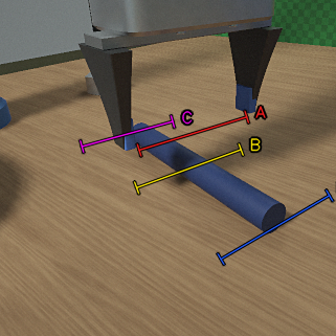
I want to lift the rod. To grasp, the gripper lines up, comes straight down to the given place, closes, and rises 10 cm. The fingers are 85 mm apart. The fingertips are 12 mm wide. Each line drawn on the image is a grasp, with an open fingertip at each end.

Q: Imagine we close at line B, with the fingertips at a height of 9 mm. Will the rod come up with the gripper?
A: Yes.
